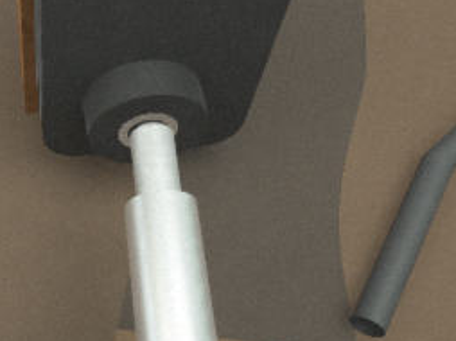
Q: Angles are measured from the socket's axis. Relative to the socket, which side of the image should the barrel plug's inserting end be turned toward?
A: Left

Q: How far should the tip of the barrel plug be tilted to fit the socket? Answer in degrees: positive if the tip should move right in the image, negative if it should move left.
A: -3.9°

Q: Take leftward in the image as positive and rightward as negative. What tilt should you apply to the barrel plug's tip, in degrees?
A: 3.9°

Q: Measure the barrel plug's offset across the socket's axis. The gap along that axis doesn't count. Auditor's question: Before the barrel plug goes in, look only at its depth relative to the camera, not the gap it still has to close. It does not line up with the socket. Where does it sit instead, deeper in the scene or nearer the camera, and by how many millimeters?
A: Nearer the camera, 9.5 mm

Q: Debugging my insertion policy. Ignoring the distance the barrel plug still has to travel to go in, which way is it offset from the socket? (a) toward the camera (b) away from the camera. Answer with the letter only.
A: a

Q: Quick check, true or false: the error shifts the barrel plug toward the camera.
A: True

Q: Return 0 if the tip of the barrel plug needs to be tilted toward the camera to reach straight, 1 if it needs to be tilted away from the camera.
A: 1
